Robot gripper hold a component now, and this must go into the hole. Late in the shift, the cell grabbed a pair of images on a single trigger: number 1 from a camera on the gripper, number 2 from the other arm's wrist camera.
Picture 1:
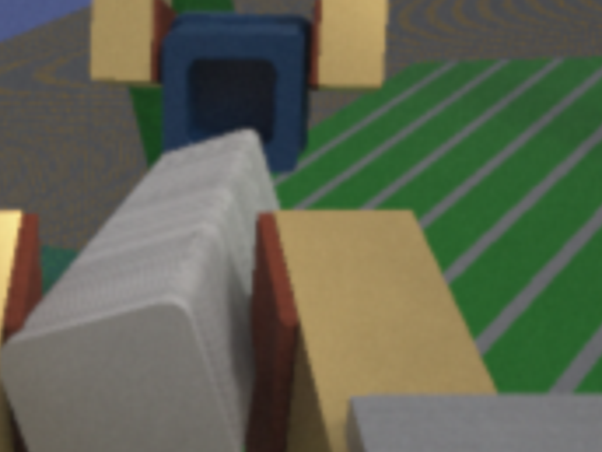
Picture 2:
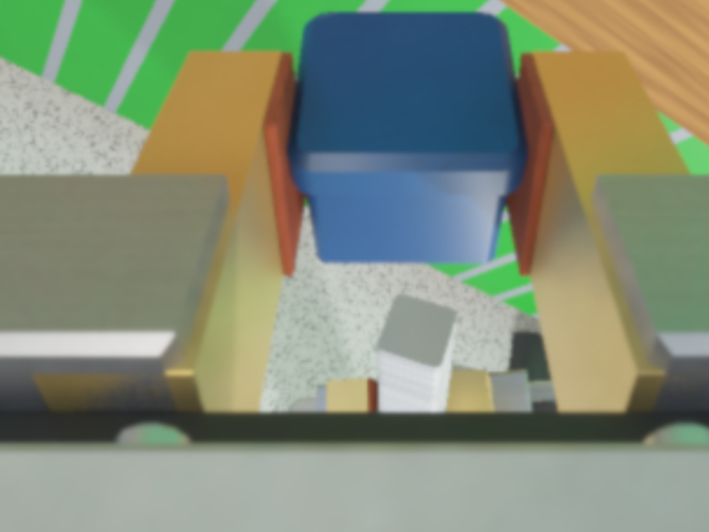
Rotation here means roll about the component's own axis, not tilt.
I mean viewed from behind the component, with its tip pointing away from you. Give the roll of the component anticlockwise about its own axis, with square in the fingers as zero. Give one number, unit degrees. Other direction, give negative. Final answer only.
18
